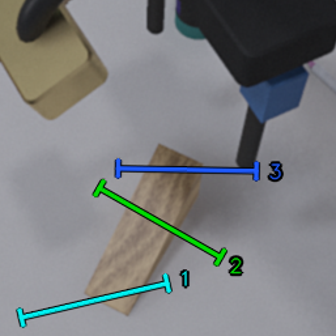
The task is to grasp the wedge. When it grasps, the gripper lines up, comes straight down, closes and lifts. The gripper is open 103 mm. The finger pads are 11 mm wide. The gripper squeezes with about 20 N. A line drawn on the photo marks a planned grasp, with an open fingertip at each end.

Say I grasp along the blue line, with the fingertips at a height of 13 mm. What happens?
A finger catches its edge, and pushes it aside.
